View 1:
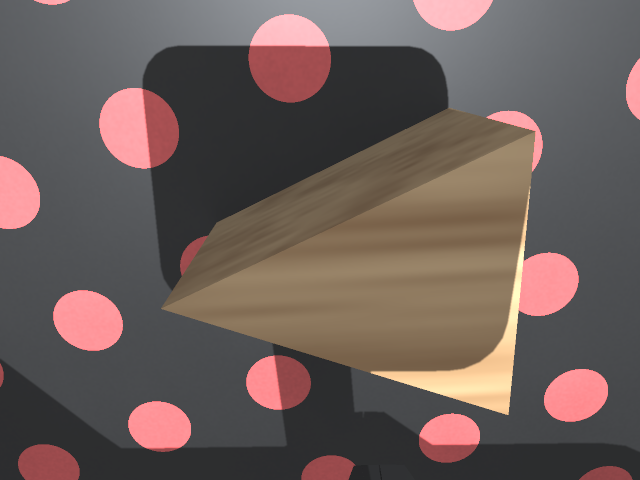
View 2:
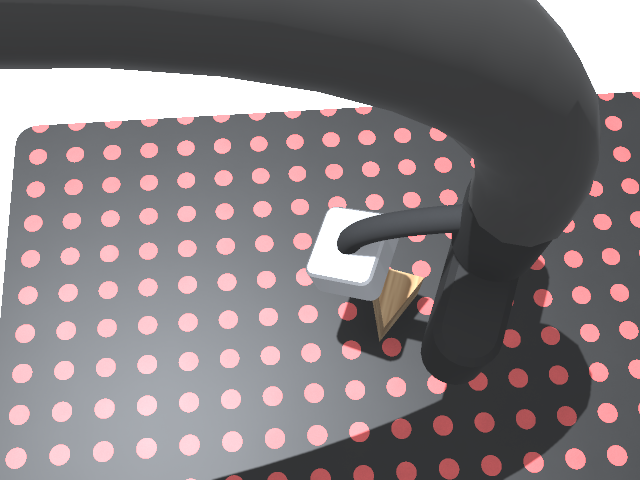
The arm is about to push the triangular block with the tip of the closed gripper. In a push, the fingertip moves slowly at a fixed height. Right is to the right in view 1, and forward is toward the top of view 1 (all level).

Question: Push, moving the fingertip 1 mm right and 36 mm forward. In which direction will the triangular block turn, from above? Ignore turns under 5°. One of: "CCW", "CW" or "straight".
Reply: CCW
